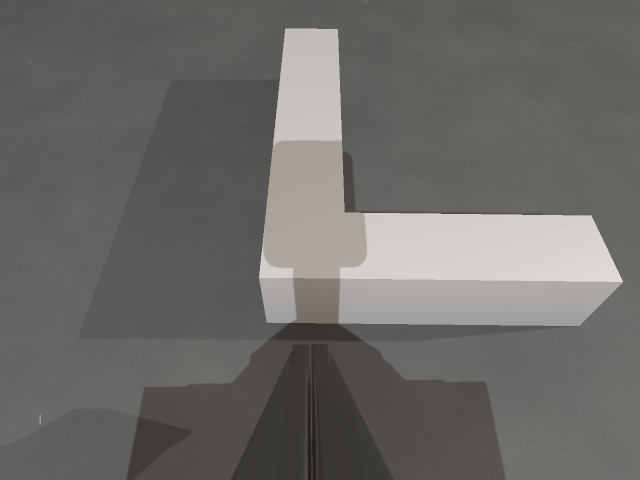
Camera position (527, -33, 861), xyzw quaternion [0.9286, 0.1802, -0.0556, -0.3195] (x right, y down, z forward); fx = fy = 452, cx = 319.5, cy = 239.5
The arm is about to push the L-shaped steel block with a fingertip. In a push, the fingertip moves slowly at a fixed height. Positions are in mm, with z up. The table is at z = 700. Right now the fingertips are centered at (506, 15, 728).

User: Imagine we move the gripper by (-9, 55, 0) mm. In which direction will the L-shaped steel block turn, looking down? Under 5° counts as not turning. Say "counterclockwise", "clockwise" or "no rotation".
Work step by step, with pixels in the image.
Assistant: The push goes from (310, 370) to (343, 231).
In the image, it goes mostly up.
The center of mass is at (357, 187). Projected to the push's height, it's at (359, 168).
The push's line passes through the center of mass.
Pushing up, through the center of mass, slides it with almost no turn.
Answer: no rotation
